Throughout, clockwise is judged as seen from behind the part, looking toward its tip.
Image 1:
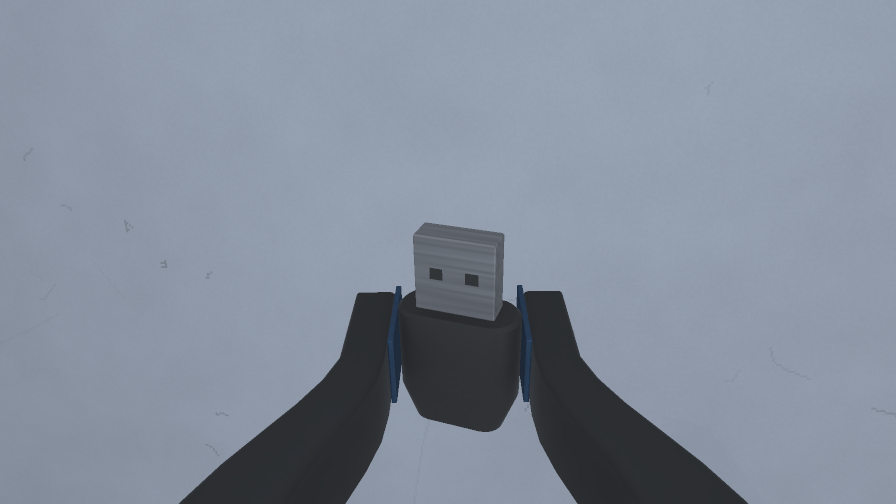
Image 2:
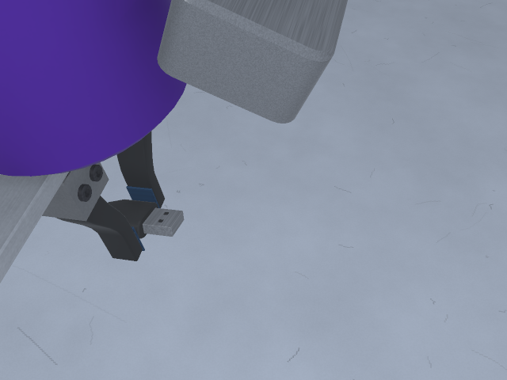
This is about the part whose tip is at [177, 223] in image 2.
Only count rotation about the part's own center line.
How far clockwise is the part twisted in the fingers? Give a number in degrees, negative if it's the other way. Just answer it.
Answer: -19
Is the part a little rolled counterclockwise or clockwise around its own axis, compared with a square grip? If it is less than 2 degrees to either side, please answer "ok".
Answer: counterclockwise
